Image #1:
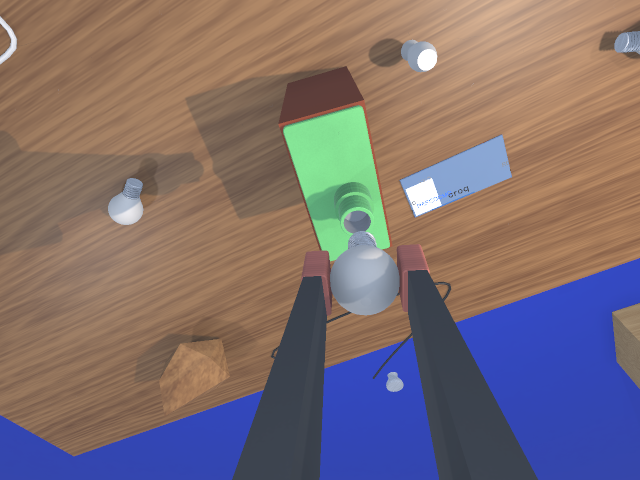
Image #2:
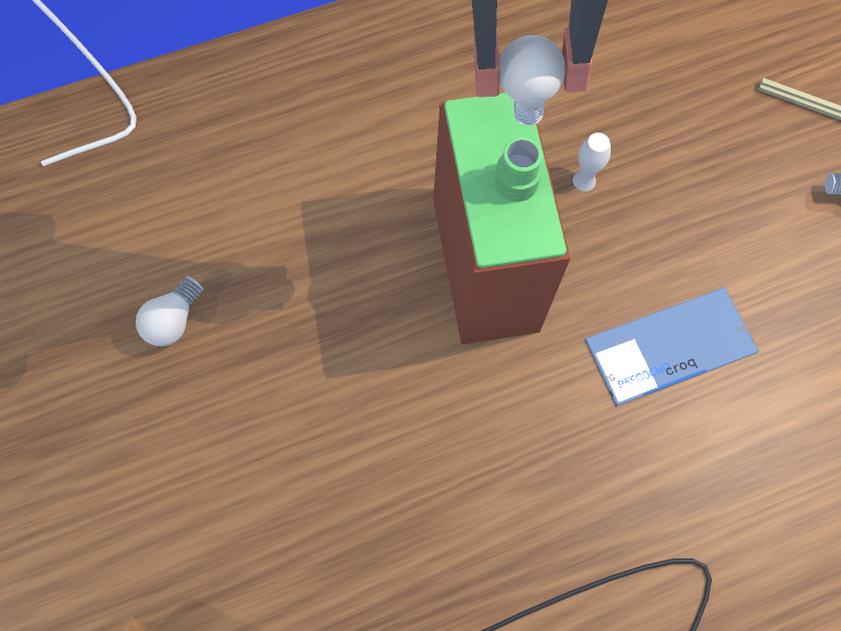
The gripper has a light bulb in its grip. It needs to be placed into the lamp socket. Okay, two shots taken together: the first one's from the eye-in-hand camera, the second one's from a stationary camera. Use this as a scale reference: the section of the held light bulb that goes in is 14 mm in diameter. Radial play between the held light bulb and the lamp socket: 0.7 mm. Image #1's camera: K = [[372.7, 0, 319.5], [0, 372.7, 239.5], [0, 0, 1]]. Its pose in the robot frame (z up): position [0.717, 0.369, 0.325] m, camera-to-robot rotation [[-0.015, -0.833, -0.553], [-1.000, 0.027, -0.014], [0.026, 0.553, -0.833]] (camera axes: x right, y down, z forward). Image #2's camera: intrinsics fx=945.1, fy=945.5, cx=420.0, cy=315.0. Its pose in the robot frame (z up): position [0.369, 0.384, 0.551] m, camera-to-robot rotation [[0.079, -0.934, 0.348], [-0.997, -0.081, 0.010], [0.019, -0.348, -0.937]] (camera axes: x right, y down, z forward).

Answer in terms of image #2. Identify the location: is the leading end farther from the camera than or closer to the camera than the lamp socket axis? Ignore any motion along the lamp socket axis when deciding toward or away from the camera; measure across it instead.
Farther
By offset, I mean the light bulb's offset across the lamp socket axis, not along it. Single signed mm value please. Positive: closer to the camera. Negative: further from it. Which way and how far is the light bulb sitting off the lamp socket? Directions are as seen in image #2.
-4.7
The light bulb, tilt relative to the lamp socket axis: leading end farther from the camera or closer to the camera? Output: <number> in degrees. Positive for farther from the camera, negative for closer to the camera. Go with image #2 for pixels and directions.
-3
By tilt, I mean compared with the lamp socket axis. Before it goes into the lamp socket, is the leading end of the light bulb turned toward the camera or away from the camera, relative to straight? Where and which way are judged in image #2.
toward
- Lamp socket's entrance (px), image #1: [357, 222]
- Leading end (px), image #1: [361, 242]
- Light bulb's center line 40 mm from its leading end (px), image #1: [365, 292]
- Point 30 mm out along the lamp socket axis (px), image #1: [363, 253]
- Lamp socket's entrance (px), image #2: [522, 153]
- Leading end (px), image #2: [528, 114]
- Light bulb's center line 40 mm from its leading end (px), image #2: [532, 56]
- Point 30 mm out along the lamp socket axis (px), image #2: [530, 120]
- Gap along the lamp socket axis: 27.5 mm
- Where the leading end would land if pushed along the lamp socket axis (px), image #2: [521, 144]
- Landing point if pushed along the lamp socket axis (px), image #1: [355, 215]
